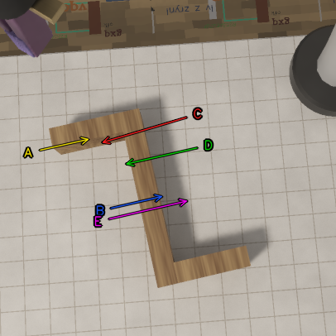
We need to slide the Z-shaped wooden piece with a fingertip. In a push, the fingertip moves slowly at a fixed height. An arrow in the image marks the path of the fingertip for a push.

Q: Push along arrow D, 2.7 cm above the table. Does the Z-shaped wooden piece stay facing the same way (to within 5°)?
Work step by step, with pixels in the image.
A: The push goes from (197, 147) to (126, 163).
In the image, it goes mostly left.
The center of mass is at (149, 198).
The push's line passes above the center of mass.
Pushing left, above the center of mass, turns it counterclockwise.
Answer: No.
